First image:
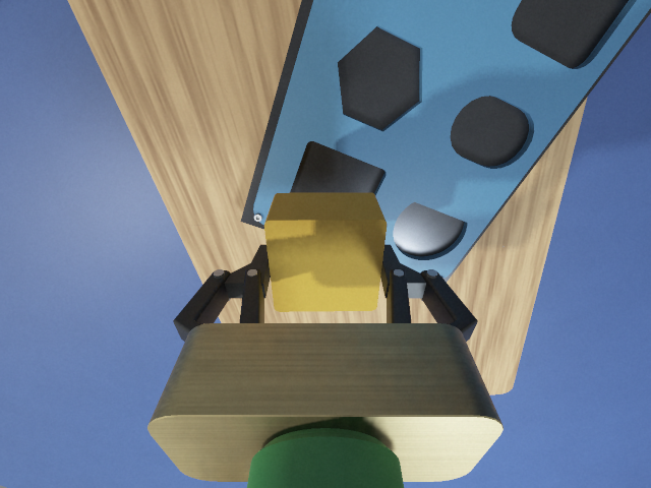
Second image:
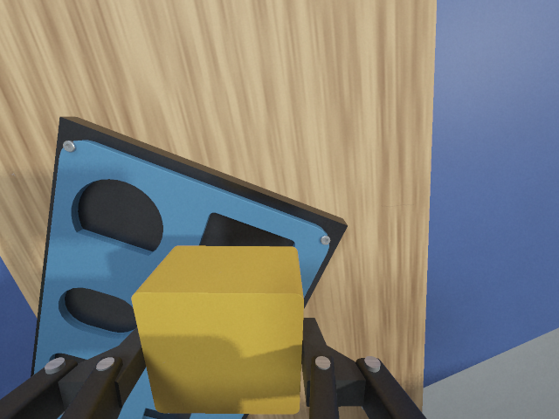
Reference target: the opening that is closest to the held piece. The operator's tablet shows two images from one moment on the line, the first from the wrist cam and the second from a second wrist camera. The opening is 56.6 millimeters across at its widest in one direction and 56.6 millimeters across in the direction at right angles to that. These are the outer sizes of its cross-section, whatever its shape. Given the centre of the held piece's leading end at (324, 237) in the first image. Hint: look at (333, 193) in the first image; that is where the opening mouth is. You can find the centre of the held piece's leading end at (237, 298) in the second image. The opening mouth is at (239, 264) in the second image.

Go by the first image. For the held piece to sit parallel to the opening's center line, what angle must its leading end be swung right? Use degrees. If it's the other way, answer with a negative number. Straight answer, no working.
+1

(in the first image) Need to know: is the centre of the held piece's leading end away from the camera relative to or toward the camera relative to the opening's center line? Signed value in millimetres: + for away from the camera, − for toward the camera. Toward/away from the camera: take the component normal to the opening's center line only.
+9

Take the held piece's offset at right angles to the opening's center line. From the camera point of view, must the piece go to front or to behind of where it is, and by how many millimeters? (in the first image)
To front, 9 mm

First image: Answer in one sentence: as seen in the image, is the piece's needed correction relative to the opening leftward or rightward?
Its needed correction is rightward.

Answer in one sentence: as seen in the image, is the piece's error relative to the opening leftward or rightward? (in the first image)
Its error is leftward.

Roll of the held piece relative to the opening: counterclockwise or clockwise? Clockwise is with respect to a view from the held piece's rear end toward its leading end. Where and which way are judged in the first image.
counterclockwise

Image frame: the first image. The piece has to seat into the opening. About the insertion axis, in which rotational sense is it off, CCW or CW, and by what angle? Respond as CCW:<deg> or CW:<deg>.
CCW:22

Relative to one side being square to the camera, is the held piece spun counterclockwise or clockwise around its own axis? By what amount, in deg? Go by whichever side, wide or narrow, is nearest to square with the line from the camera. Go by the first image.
clockwise, 1°
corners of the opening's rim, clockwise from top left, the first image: (308, 139), (388, 171), (353, 239), (282, 214)
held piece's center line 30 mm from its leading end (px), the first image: (325, 267)
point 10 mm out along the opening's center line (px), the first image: (333, 199)
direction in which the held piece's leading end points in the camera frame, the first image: [-0.02, -0.52, 0.85]
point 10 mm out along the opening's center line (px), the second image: (237, 272)
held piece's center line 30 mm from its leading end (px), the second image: (224, 353)
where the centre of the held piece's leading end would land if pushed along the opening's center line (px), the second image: (248, 251)
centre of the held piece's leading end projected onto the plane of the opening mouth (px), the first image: (324, 205)
